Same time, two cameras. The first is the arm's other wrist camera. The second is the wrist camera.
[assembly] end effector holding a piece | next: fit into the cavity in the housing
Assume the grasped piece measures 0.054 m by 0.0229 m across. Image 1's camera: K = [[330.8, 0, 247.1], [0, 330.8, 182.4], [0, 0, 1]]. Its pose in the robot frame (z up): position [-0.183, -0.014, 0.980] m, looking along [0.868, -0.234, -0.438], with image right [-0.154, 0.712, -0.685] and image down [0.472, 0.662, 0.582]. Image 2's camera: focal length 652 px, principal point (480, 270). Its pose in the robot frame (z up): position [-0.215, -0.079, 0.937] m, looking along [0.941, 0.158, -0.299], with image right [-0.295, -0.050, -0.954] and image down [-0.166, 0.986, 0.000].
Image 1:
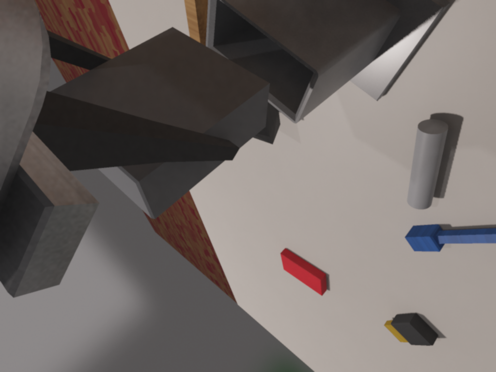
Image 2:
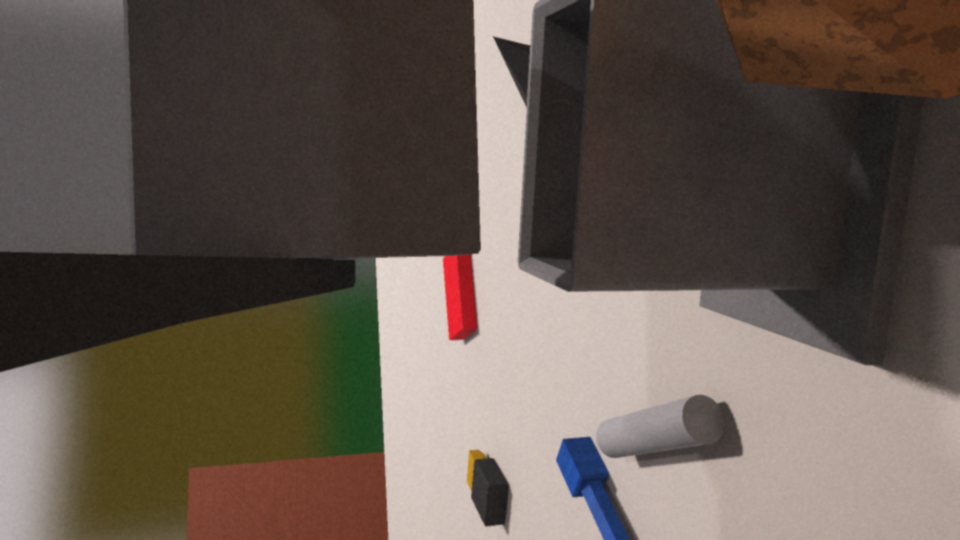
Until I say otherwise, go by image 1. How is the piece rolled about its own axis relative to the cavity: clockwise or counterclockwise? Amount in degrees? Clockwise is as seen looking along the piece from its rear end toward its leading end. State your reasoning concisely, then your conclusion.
Across its leading end, its midline runs from (179, 50) to (267, 104)
Matched to the cavity, that would run from (178, 42) to (265, 112)
So it's rolled about 10° counterclockwise
Final answer: counterclockwise, 10°
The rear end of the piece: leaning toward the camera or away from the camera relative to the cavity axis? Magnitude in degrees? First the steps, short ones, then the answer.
If it were straight, the piece would be seen about 57° from end-on
It's seen about 57° from end-on
Its rear end leans 57 - 57 = 0°
Final answer: 0°
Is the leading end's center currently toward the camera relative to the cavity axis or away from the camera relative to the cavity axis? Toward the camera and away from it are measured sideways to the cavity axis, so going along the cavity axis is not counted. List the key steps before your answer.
Image 1: leading end at (220, 75), cavity at (254, 59)
Image 2: leading end at (462, 127), cavity at (551, 138)
Let g be the gap along the axis, d the offset away from image 1's camera, and s the offset downward in image 1
s ≈ -1.8 mm
In image 1 it looks 16.0 mm out along the axis: 0.78 g + 0.63 d = 16.0
In image 2 it looks -1.2 mm across the axis (down is positive): -0.52 d + 0.85 s = -1.2
Solving: g = 21.0 mm, d = -0.6 mm
Final answer: toward
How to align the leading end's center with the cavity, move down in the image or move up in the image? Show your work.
Leading end at (220, 75), cavity at (254, 59)
Gap along the axis ≈ 21.1 mm
Pushed straight in, it lands at (253, 55)
Its miss has a component of 4.2 px up in the image
Scale that way ≈ 2.29 px/mm
Offset = 4.2 / 2.29 = 1.8 mm
Final answer: down
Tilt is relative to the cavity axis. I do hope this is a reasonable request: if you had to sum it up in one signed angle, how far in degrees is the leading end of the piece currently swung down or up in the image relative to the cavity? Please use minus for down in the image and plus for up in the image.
+2°
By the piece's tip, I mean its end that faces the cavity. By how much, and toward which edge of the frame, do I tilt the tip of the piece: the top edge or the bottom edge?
2° toward the bottom edge
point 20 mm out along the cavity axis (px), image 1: (223, 79)
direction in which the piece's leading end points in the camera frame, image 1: [0.66, -0.61, 0.44]
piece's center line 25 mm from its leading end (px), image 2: (342, 123)
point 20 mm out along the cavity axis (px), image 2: (465, 133)
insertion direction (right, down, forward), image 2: [0.95, 0.00, 0.30]
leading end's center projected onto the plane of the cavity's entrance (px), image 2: (554, 133)
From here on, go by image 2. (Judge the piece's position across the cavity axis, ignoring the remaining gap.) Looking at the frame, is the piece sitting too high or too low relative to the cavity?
Too high
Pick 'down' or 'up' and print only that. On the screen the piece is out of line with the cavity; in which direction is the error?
up
